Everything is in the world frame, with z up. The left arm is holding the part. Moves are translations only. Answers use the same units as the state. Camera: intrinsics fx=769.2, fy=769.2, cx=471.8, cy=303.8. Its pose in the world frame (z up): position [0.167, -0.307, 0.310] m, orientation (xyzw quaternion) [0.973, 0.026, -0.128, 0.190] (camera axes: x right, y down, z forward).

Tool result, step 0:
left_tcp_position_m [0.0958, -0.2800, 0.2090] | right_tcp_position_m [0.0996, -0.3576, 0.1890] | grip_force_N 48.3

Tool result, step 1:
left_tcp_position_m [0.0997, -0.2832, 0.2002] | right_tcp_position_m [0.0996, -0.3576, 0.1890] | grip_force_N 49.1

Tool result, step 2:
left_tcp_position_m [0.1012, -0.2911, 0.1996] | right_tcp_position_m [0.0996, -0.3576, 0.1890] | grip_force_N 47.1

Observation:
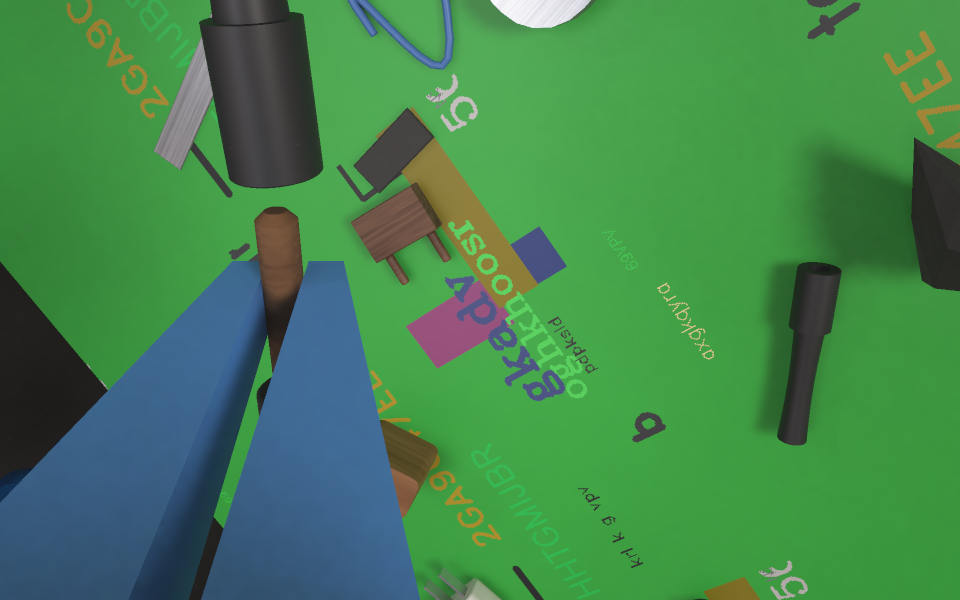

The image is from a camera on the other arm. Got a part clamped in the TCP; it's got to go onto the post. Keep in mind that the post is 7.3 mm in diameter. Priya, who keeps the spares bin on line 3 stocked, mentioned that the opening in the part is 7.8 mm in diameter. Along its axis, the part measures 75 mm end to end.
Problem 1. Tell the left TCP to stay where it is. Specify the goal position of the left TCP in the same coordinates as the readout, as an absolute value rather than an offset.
[0.1012, -0.2911, 0.1996]
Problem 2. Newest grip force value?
47.1 N
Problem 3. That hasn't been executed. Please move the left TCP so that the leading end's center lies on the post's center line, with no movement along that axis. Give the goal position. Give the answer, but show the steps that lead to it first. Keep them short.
Now at [0.1012, -0.2911, 0.1996]
Move by [0.0012, -0.0004, 0.0040]
x: 0.1012 + 0.0012 = 0.1024
y: -0.2911 - 0.0004 = -0.2915
z: 0.1996 + 0.0040 = 0.2036
So: [0.1024, -0.2915, 0.2036]
